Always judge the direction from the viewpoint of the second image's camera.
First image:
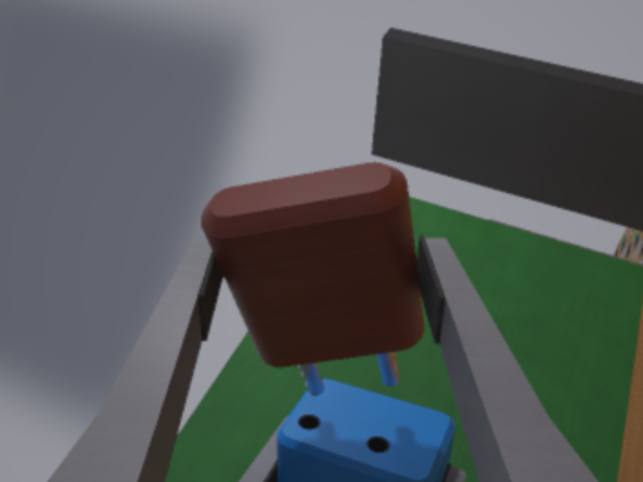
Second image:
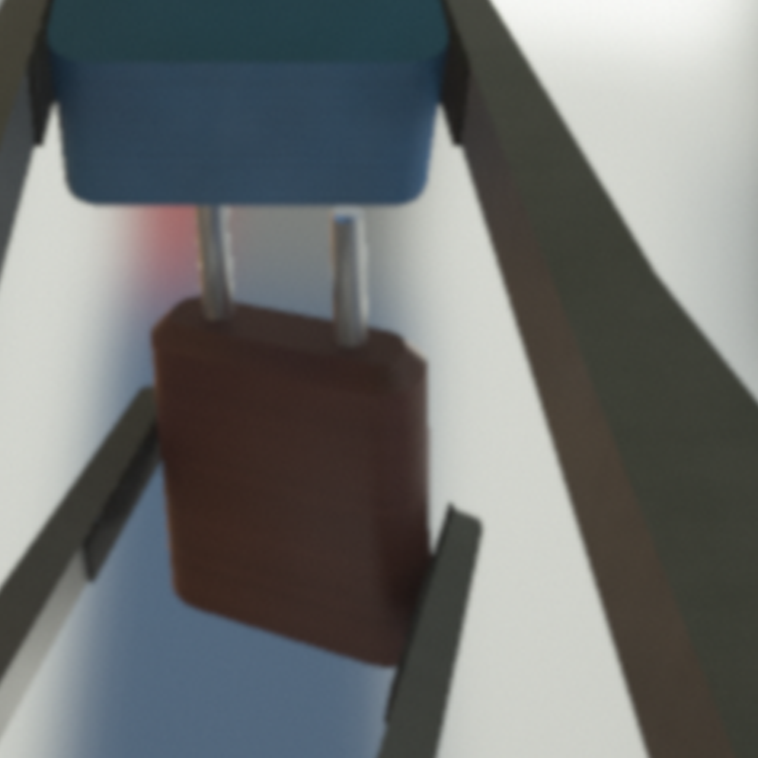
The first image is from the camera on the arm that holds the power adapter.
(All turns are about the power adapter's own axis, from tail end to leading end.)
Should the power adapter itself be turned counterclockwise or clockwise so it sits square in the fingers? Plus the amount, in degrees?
2° counterclockwise
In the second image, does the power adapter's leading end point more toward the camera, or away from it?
Toward
